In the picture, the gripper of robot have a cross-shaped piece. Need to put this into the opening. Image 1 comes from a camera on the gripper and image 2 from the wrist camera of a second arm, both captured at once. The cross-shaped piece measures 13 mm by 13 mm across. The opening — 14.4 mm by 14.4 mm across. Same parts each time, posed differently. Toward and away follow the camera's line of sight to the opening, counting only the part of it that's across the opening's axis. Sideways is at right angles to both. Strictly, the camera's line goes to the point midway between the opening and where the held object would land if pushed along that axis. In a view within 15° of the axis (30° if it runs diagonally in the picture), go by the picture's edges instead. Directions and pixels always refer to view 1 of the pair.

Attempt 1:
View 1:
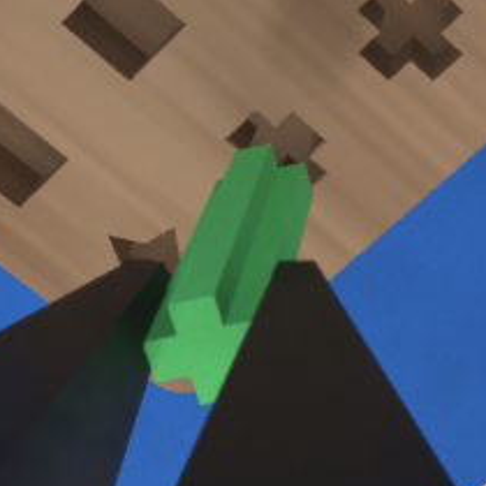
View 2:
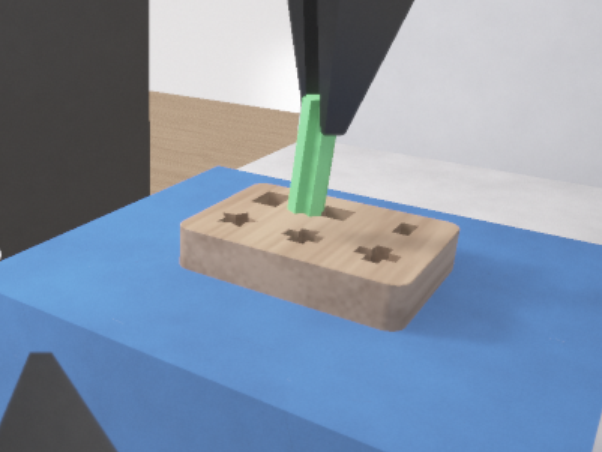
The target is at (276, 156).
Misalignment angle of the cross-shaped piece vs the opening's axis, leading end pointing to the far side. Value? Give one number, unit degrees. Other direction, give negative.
3
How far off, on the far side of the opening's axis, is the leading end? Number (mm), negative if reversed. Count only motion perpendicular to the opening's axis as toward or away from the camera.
-0.2

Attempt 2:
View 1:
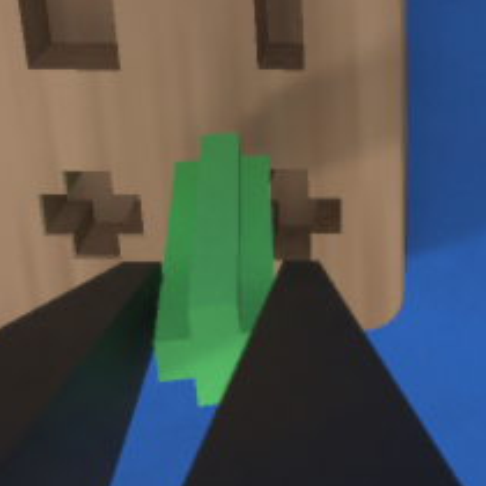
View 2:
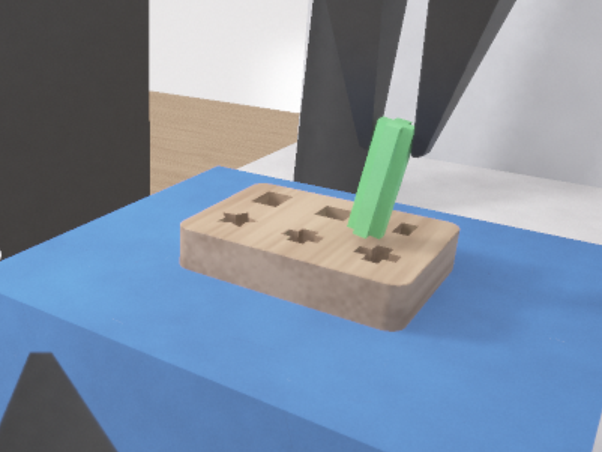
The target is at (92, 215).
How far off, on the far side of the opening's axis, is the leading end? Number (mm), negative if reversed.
-17.5
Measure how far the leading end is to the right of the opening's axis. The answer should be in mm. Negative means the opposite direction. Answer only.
14.4

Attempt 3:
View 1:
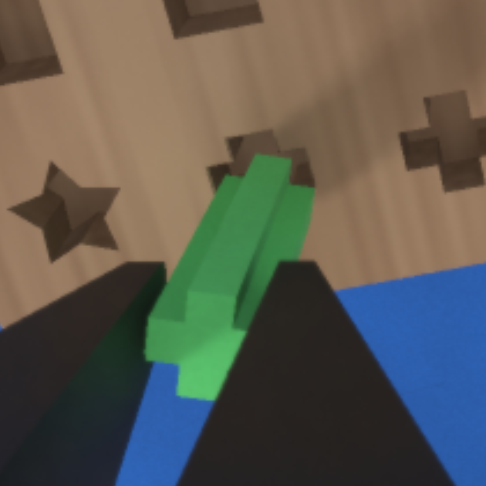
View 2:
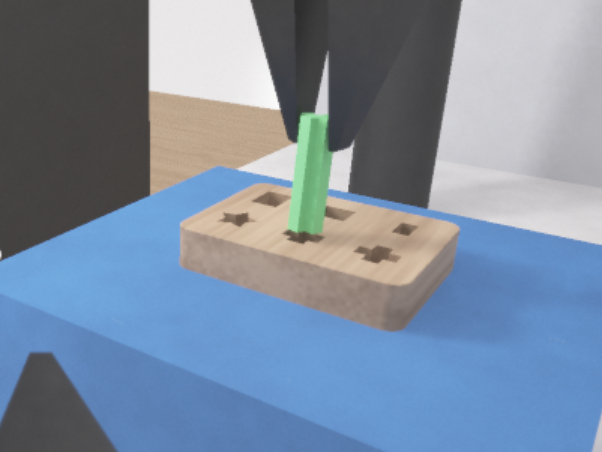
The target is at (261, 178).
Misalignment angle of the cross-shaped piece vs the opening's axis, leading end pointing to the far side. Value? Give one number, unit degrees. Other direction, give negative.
4
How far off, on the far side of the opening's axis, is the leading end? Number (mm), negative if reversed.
0.7
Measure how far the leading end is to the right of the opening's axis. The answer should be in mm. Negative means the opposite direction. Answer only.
1.8
